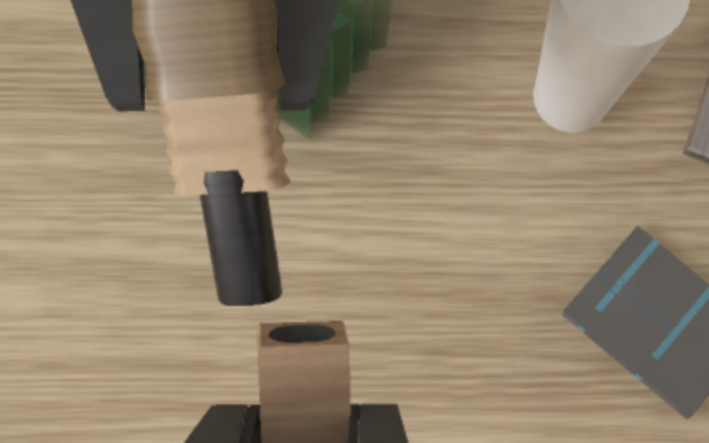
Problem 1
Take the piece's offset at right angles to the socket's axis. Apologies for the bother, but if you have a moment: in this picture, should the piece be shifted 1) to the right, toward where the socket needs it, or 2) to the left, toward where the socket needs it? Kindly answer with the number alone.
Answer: 1

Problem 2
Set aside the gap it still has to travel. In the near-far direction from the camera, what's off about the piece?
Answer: It's too far from the camera.

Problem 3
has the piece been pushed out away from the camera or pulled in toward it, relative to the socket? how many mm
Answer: pushed out away from the camera, 3 mm

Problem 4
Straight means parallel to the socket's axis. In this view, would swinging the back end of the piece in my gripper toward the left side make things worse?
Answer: Yes
